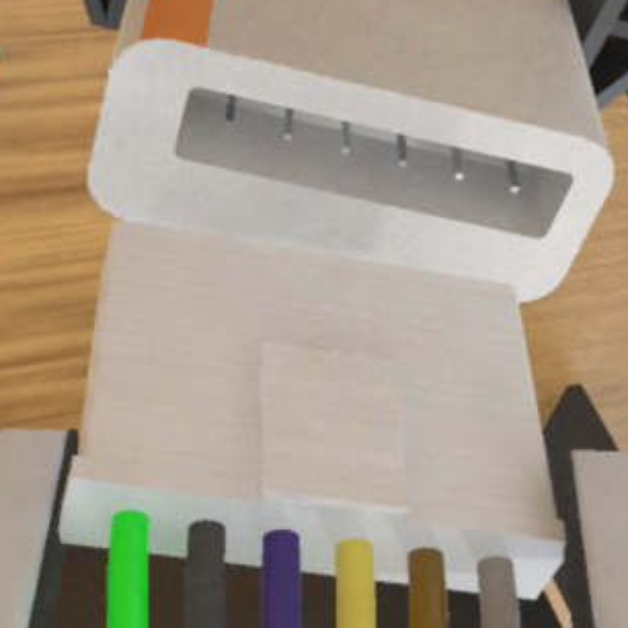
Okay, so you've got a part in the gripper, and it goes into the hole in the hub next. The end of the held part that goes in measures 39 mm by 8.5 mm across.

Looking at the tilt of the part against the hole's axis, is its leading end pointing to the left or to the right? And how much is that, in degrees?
2° left
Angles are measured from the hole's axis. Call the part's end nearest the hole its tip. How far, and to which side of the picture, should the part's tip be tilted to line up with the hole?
2° to the right
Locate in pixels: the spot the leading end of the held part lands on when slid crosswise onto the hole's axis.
(377, 237)
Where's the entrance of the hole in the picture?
(374, 166)
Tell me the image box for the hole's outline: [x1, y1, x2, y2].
[171, 84, 577, 240]
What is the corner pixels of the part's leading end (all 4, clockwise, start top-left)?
(114, 215), (517, 283), (487, 339), (100, 277)
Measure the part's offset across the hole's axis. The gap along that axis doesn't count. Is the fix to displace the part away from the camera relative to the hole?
No
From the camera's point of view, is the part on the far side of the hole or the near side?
The far side
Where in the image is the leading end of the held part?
(310, 280)
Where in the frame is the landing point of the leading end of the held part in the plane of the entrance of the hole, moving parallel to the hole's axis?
(312, 208)
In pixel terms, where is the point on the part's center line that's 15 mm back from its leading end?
(314, 408)
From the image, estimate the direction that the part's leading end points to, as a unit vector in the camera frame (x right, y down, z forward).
[-0.02, -0.67, 0.74]
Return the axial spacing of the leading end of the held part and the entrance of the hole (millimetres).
11.0
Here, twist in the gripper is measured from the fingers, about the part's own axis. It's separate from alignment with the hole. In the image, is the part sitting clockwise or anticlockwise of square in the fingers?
clockwise
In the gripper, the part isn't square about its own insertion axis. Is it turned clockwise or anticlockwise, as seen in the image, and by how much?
clockwise, 14°
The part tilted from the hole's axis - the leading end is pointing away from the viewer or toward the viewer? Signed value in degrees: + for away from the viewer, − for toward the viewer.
-5
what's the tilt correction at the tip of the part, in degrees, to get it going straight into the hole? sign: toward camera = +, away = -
-5°
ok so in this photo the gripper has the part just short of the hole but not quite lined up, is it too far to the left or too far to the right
too far to the left
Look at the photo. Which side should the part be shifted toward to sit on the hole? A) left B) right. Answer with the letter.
B
